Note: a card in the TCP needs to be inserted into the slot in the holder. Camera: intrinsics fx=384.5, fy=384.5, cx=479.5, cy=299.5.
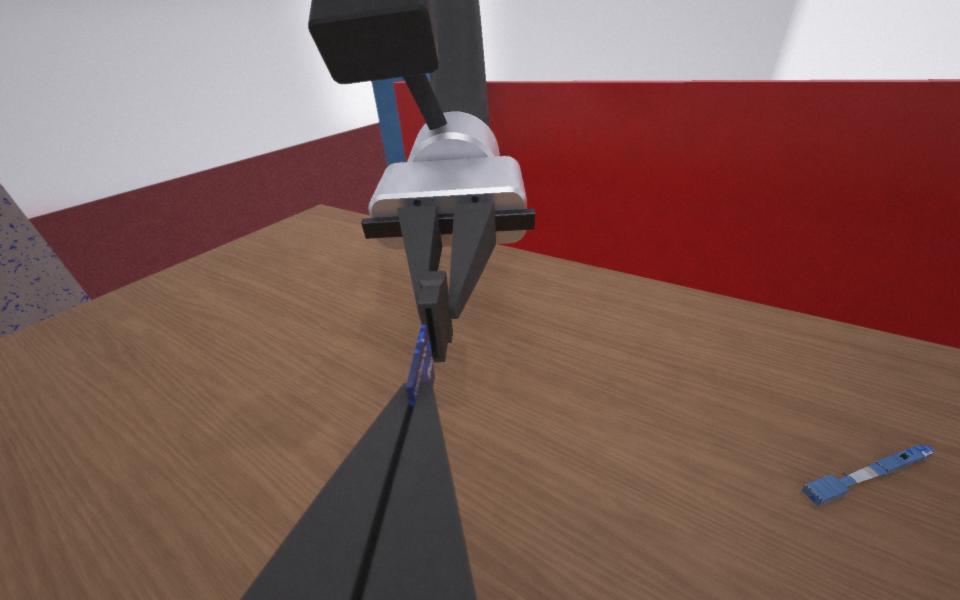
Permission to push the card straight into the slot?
Yes. It's lined up and straight, so slide it straight in.

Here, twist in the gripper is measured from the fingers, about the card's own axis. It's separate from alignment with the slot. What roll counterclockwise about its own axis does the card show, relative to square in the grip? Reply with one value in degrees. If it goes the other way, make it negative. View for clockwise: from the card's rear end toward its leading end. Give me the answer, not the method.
0
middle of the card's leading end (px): [428, 351]
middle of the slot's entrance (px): [432, 334]
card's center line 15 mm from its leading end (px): [423, 378]
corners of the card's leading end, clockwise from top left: [421, 324], [427, 324], [435, 375], [429, 375]
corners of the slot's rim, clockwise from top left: [424, 308], [431, 307], [438, 358], [432, 358]
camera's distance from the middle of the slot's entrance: 15.5 cm
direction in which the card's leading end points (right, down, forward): [0.01, -0.50, 0.87]
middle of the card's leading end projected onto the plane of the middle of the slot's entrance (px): [432, 334]
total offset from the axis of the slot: 0.0 mm
